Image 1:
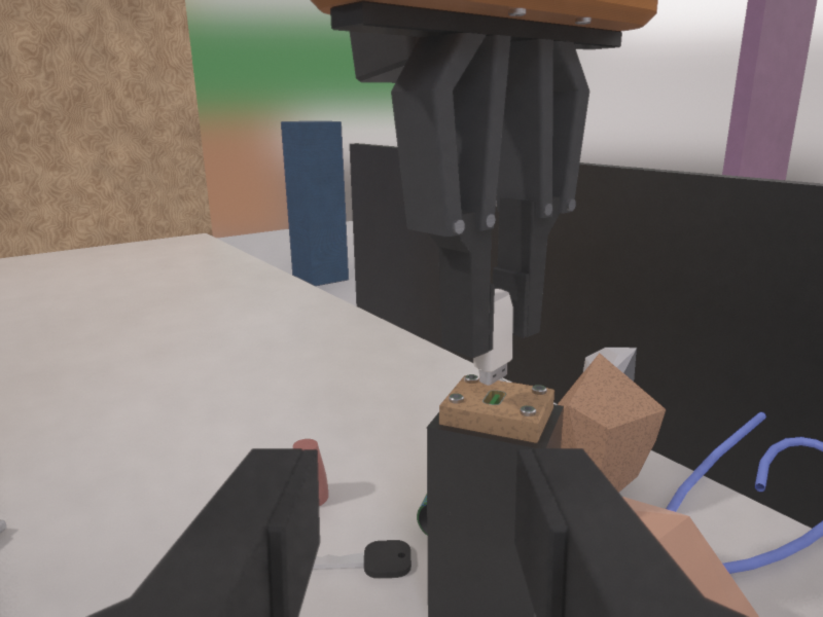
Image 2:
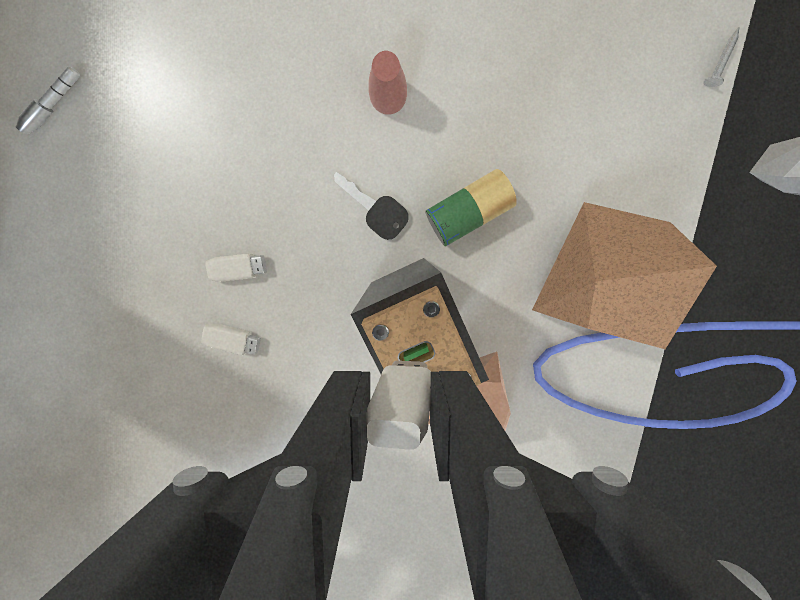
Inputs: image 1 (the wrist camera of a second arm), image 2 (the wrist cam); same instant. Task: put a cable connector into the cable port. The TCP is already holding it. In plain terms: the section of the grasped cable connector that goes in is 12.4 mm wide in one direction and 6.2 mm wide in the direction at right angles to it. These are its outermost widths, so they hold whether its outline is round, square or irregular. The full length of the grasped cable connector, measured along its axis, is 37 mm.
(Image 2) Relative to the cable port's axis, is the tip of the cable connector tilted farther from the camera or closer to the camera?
Closer
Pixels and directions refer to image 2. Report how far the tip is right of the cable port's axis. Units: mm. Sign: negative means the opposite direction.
-2.9
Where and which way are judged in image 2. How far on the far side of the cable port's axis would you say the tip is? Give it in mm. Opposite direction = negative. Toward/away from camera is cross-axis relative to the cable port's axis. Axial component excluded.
1.0
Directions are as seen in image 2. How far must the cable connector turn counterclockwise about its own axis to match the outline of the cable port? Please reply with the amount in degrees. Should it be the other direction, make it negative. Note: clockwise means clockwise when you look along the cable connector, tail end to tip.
25
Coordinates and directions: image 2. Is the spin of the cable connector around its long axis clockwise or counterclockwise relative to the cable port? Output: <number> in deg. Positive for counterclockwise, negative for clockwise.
-25
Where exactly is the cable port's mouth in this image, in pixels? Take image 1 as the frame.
[494, 397]
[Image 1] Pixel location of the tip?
[493, 377]
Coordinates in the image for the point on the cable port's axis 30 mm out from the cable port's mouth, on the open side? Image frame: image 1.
[496, 330]
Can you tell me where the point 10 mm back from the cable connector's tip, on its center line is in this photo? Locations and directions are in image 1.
[493, 356]
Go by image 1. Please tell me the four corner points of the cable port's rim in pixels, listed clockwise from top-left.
[491, 389], [506, 392], [498, 405], [482, 402]
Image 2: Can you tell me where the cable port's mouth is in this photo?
[416, 355]
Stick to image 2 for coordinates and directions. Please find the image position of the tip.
[409, 369]
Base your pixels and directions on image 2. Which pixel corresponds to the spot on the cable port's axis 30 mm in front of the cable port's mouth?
[421, 389]
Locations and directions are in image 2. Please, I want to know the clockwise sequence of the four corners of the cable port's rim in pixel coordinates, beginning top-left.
[397, 354], [428, 340], [435, 356], [404, 370]
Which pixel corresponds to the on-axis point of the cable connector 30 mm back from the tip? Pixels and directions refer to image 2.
[397, 418]
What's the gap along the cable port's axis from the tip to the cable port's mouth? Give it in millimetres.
10.5 mm
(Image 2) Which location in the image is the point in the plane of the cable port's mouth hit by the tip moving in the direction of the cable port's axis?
[409, 358]
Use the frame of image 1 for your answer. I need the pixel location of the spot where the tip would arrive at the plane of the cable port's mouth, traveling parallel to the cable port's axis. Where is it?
[492, 400]
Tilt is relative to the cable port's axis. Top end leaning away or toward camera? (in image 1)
toward
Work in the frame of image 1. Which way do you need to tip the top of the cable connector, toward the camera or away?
away
